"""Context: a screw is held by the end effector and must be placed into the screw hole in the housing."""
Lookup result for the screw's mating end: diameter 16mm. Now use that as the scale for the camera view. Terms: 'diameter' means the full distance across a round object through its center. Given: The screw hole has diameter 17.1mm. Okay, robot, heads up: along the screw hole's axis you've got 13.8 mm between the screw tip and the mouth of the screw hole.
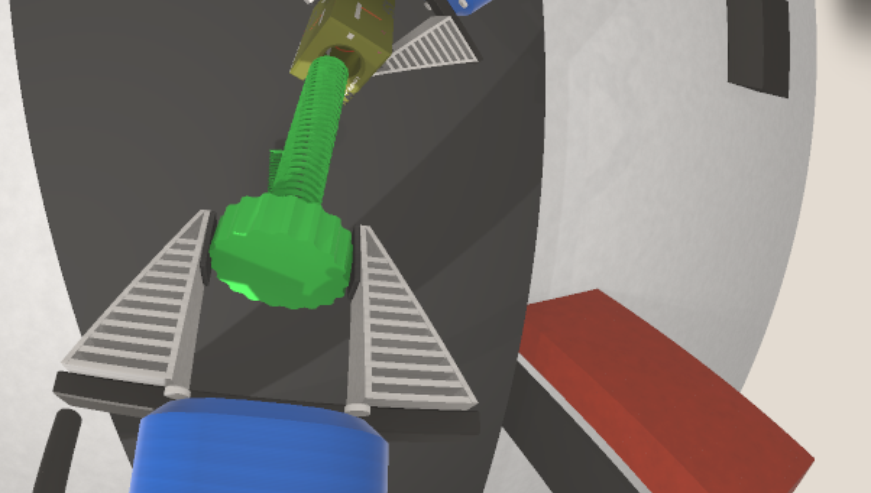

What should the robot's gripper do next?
Move the screw 4.2 mm right and 4.5 mm away from the camera. Then slide it straight in.
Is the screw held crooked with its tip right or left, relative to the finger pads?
right
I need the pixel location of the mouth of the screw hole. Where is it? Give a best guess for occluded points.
(341, 64)
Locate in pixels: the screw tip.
(328, 71)
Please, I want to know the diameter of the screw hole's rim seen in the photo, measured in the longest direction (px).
40 px
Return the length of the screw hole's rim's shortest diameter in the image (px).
32 px
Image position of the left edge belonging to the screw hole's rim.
(321, 60)
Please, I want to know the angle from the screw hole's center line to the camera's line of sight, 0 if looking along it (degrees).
33°
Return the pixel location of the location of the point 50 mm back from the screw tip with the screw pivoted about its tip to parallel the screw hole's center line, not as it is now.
(307, 153)
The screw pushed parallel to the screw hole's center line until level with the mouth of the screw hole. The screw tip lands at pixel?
(333, 54)
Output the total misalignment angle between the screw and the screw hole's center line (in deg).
0°
